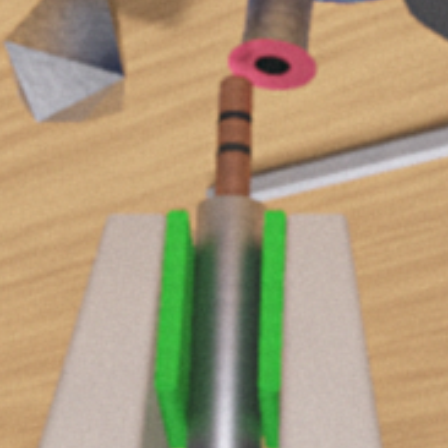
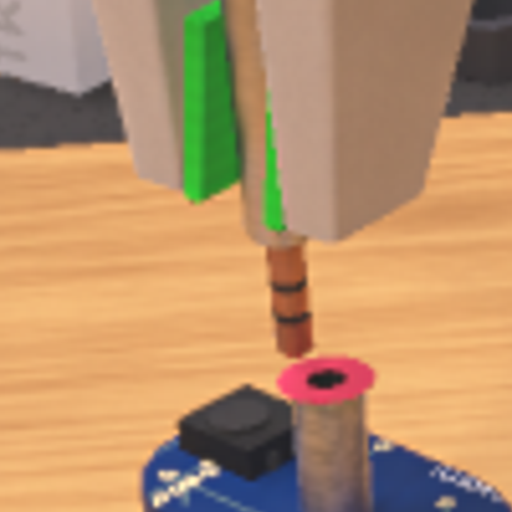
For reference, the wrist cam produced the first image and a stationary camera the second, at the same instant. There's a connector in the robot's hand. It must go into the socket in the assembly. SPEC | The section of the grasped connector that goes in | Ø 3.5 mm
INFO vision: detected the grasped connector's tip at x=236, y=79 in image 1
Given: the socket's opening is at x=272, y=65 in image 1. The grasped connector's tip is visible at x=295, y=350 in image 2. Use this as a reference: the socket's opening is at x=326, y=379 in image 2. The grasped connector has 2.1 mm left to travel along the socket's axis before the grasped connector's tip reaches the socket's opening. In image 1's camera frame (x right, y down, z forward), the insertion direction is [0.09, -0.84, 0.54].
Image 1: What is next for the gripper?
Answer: Swing the connector's tail end 6° left and 6° to the near side, pivoting on its tip. Move the connector 3.4 mm right. Then guide it straight in.
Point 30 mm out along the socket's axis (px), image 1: x=236, y=338
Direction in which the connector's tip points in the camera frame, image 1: [0.00, -0.90, 0.44]
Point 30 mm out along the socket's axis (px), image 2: x=301, y=81
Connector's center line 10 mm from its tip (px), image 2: x=286, y=262
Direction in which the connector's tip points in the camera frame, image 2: [0.03, 0.81, 0.59]
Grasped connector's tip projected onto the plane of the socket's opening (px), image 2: x=297, y=370
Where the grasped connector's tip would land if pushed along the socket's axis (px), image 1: x=238, y=62
